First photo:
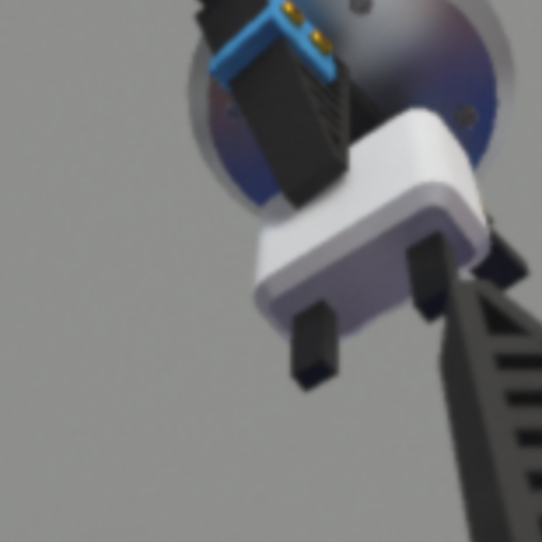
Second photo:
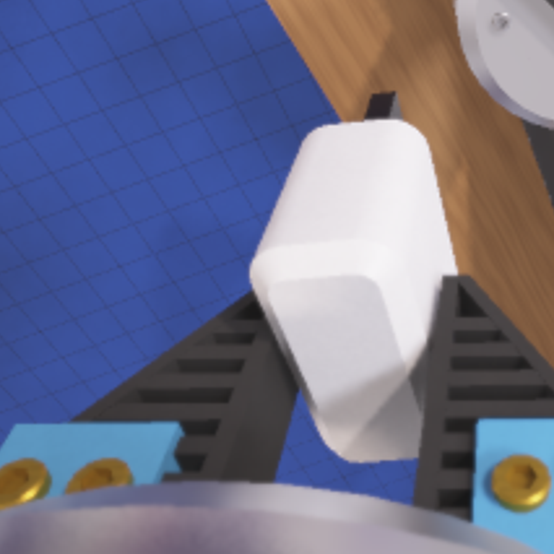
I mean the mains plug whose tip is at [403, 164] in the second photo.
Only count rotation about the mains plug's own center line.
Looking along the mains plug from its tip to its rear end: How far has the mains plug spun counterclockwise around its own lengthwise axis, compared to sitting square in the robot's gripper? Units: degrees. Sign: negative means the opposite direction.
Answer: -6
